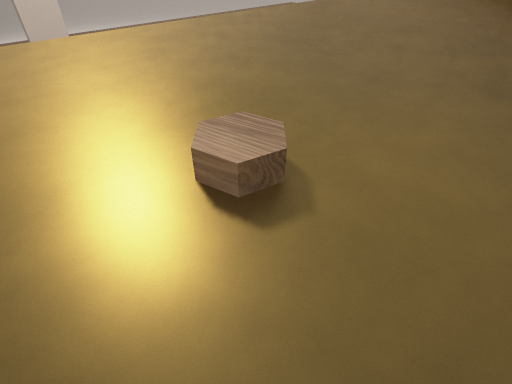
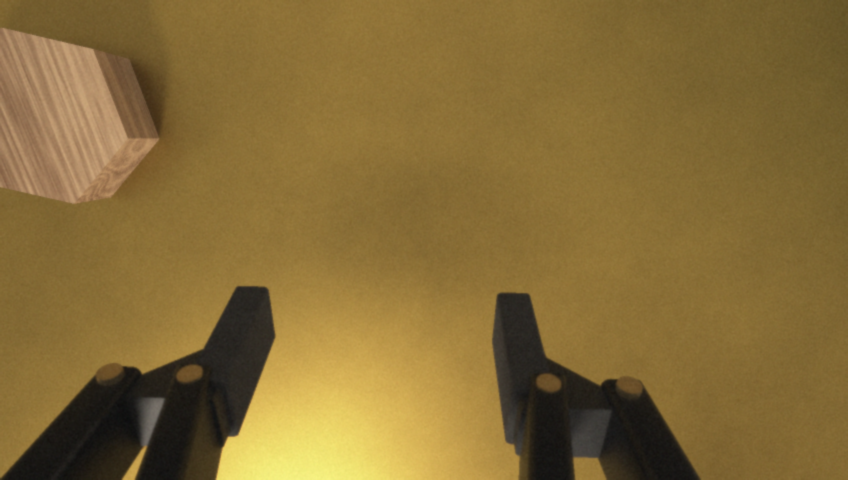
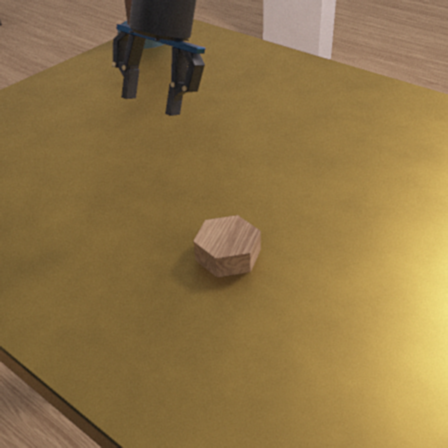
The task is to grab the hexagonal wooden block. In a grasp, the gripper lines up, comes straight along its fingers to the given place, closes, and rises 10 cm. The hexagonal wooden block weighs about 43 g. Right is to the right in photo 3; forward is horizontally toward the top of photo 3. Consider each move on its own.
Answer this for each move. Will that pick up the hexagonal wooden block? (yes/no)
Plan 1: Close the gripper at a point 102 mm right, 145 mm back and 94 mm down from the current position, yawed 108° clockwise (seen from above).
no
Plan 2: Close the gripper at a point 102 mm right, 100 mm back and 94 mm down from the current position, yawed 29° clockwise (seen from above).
no
